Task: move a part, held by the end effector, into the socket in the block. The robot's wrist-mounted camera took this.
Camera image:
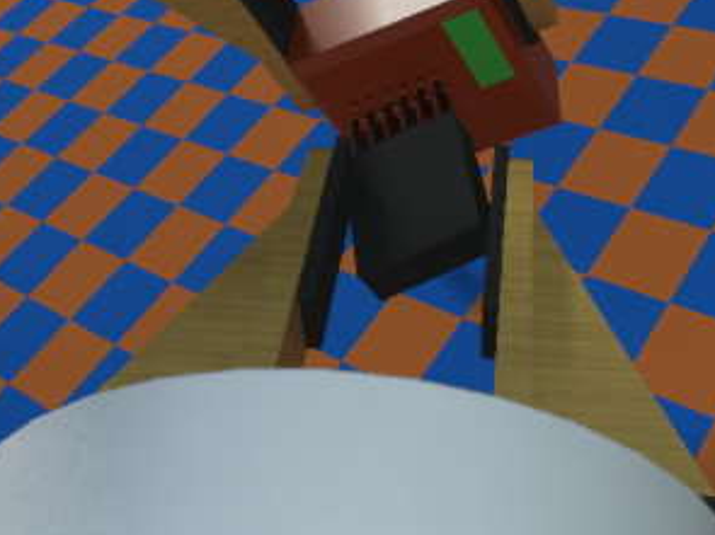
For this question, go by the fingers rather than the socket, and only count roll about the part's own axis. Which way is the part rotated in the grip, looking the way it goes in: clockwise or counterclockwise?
counterclockwise
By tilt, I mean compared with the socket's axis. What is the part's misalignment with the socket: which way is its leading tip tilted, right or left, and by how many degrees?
Left, 10.2 degrees
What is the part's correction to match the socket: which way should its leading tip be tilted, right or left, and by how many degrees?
Right, 10.2 degrees
